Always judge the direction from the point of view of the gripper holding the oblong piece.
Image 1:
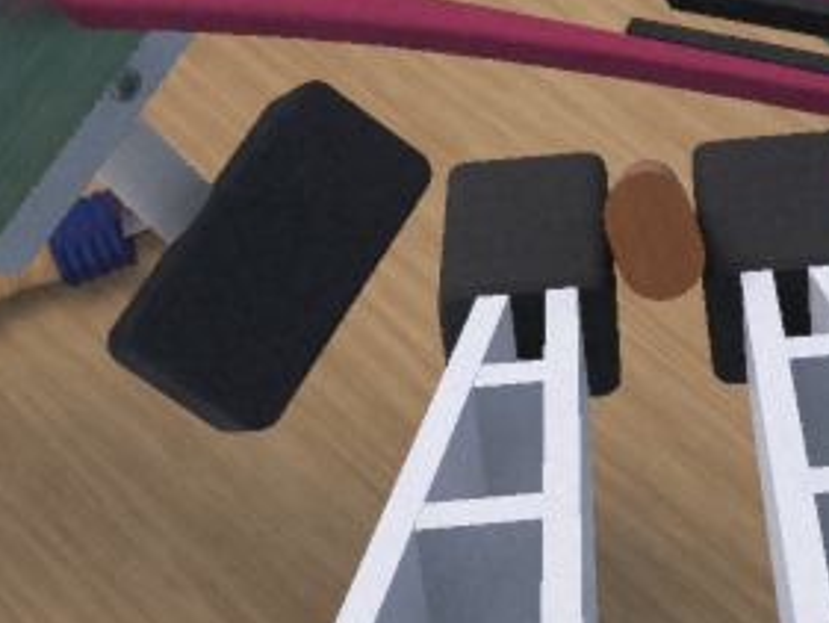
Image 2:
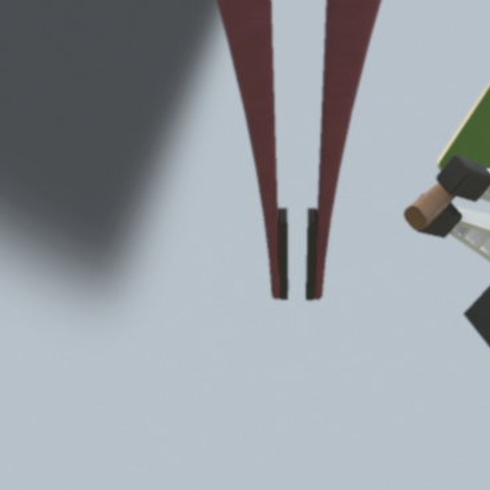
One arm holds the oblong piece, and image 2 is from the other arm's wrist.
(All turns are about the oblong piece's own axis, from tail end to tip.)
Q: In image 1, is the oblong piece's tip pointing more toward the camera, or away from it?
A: Away

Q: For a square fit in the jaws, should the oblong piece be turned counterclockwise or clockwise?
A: Clockwise

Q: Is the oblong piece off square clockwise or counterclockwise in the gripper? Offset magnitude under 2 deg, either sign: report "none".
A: Counterclockwise
